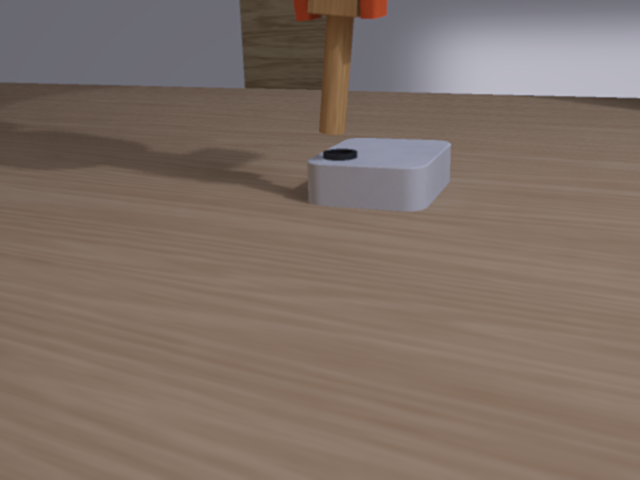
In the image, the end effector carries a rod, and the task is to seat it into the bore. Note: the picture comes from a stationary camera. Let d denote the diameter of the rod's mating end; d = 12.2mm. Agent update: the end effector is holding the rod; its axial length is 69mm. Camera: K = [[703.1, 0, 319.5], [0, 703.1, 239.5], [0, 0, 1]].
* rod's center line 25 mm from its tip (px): (335, 77)
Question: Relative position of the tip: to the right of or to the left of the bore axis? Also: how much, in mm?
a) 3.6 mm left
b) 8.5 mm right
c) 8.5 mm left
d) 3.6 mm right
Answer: a
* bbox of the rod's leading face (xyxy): [319, 129, 345, 135]
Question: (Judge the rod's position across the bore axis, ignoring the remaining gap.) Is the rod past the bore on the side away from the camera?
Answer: No
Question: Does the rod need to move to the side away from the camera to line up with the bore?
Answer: Yes
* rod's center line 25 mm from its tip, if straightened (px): (330, 77)
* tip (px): (332, 132)
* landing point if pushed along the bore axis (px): (332, 155)
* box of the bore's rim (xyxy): [326, 149, 353, 154]
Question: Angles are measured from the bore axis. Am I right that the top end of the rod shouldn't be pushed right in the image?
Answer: Yes
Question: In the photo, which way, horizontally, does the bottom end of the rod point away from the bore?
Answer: Left
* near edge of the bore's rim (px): (340, 154)
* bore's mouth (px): (340, 151)
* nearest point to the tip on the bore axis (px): (339, 129)
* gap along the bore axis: 10.8 mm
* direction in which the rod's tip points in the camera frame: [-0.06, 0.93, 0.36]
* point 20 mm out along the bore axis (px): (339, 109)
